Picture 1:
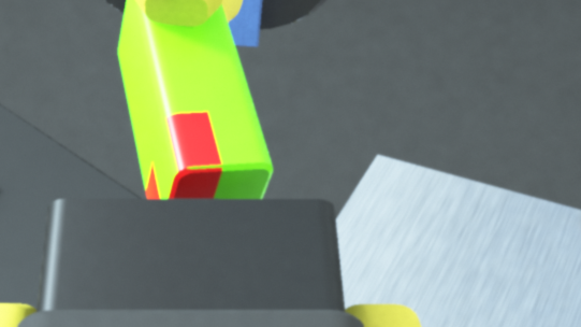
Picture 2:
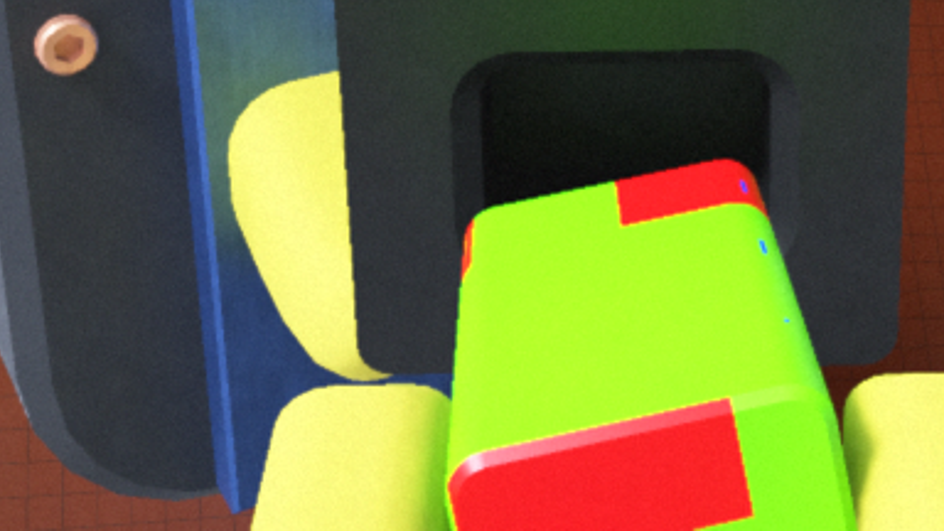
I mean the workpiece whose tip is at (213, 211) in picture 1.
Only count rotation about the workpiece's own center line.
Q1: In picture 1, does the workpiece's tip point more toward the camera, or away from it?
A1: toward

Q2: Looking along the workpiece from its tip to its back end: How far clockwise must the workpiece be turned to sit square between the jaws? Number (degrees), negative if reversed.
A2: -11
